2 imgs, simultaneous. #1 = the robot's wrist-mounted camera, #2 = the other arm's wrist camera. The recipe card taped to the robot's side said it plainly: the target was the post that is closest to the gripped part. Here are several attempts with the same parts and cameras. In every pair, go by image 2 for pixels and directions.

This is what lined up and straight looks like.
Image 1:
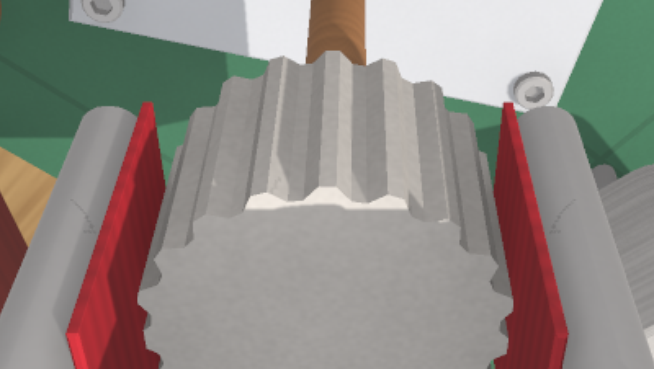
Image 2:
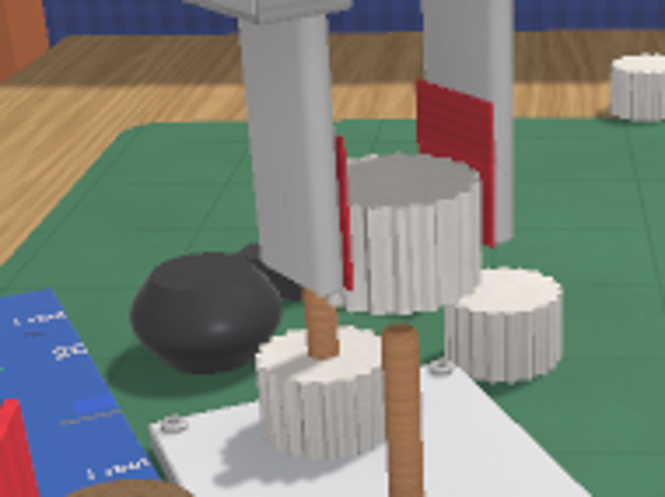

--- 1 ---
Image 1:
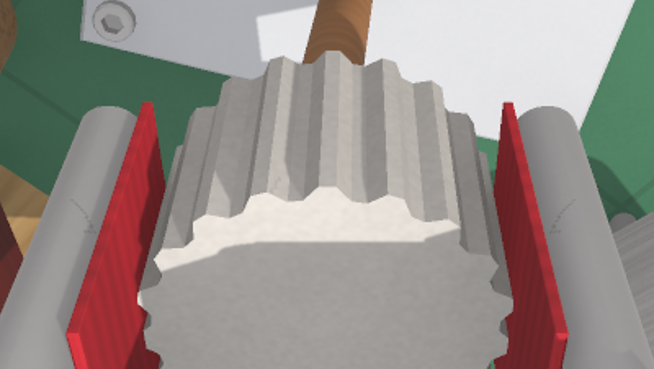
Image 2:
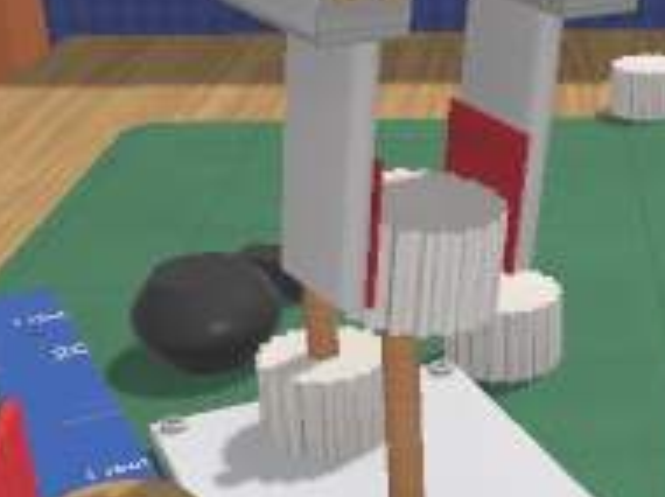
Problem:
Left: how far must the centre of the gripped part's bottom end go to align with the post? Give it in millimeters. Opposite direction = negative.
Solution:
3.0
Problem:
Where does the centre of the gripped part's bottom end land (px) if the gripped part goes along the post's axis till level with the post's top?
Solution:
[414, 330]
